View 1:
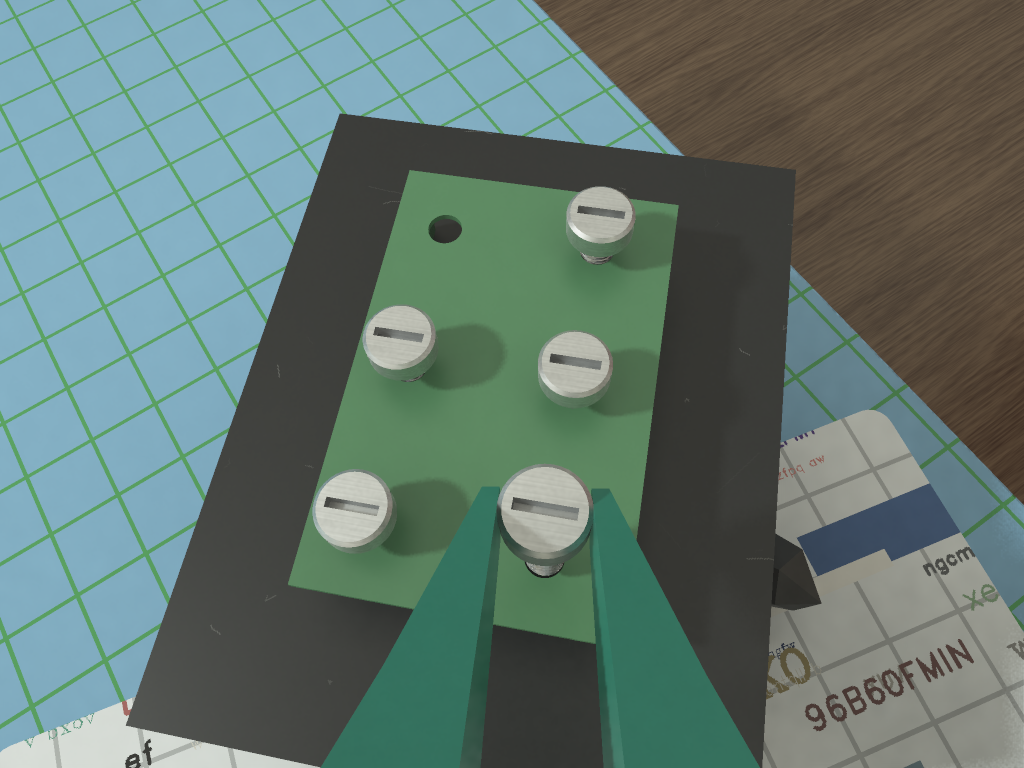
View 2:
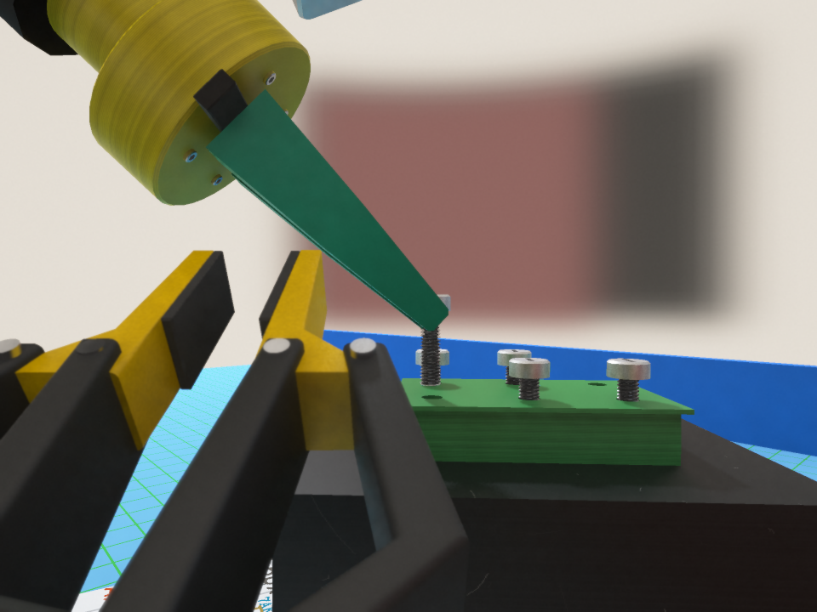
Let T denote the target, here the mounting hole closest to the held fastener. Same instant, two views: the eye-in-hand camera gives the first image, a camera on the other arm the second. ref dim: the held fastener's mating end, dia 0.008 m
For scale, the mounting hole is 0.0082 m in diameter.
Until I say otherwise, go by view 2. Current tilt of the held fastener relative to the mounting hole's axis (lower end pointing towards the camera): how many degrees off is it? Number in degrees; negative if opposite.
0
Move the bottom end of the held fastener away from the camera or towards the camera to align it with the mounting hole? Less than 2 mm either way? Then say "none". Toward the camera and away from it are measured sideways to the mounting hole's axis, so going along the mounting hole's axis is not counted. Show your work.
Lower end at (430, 384), mounting hole at (432, 397)
Gap along the axis ≈ 4.8 mm
Pushed straight in, it lands at (430, 397)
Its miss has a component of 0.1 px towards the camera
Scale that way ≈ 0.47 px/mm
Offset = 0.1 / 0.47 = 0.2 mm
=> none
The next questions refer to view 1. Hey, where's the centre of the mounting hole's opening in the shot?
(544, 557)
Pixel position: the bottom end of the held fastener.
(545, 556)
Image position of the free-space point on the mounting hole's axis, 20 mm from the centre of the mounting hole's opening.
(544, 534)
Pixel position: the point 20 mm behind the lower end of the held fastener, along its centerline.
(545, 531)
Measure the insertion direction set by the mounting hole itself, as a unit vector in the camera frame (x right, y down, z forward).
[0.03, 0.41, 0.91]
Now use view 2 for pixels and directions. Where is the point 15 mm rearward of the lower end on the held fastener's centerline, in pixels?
(430, 345)
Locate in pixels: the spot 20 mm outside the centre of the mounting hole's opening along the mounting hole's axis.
(432, 345)
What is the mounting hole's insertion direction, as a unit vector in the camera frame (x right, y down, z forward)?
[0.00, 1.00, 0.00]
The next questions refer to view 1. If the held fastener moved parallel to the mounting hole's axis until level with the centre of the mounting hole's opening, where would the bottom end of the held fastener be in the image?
(545, 561)
